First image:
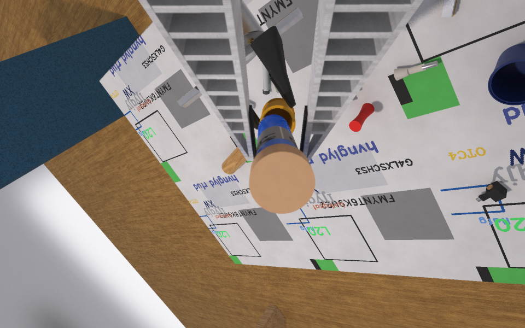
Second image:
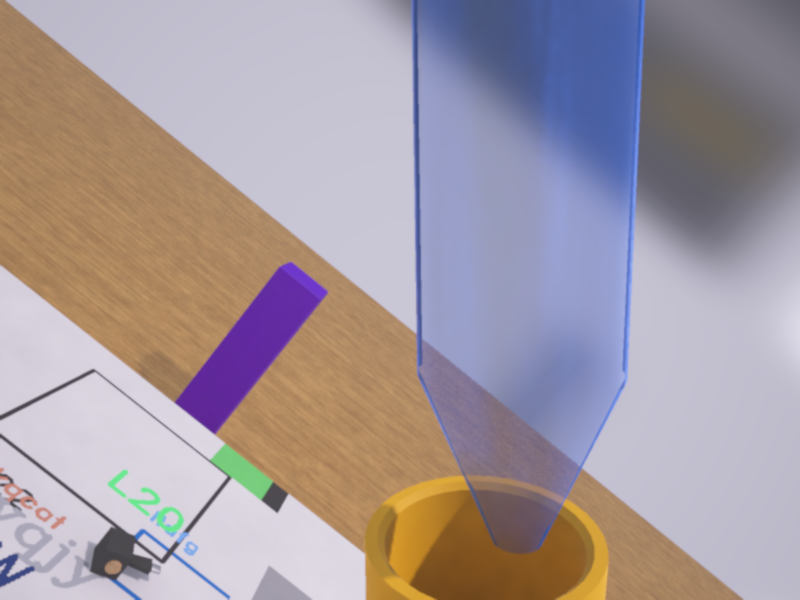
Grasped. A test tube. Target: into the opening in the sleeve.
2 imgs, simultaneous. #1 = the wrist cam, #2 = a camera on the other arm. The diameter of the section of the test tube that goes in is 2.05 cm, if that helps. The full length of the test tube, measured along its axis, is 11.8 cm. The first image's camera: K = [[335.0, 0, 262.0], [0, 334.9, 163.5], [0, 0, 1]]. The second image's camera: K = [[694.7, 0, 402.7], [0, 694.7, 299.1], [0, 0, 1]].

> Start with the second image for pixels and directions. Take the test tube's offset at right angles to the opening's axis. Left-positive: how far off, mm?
-3.5 mm
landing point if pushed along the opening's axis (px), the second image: [517, 542]
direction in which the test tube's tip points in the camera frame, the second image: [0.02, 0.98, 0.20]
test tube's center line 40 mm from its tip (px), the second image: [522, 151]
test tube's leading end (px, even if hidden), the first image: [272, 124]
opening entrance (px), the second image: [484, 536]
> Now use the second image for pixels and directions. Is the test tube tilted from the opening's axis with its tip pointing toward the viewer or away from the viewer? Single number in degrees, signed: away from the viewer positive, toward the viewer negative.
-3.6
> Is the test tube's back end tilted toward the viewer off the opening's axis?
no
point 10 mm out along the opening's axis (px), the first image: [277, 125]
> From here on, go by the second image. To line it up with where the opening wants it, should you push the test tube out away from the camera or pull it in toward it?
Push out
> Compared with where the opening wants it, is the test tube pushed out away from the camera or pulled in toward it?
Pulled in
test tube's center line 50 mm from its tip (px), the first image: [275, 141]
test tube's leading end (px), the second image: [517, 540]
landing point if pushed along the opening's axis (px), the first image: [272, 124]
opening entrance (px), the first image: [277, 123]
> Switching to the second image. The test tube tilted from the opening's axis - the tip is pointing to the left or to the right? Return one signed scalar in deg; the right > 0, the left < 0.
1.7
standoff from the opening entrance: 0.3 mm
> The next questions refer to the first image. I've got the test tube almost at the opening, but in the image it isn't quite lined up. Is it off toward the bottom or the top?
bottom
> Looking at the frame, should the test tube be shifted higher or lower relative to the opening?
Higher
